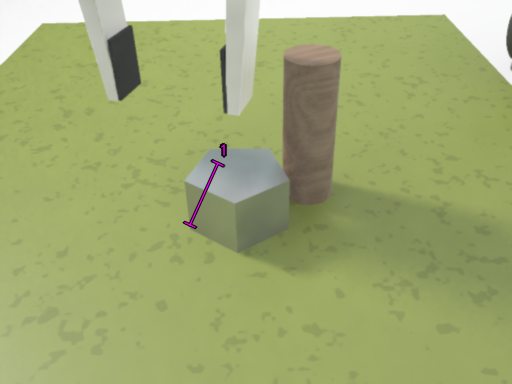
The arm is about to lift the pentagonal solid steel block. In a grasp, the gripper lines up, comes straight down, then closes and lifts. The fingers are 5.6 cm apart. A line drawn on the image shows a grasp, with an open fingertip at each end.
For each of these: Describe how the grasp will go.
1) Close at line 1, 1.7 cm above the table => It's held firmly, and lifts cleanly.
